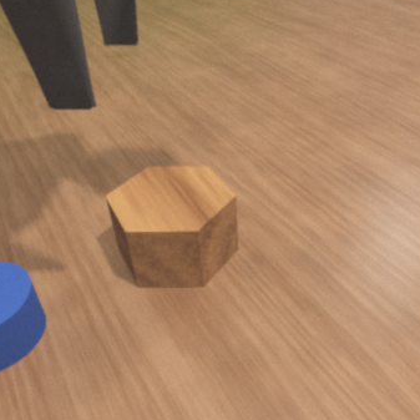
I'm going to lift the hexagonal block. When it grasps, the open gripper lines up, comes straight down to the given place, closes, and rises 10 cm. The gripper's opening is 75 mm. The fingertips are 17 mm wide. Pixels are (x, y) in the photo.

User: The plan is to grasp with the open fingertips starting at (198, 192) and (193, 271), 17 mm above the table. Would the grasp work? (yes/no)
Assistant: yes
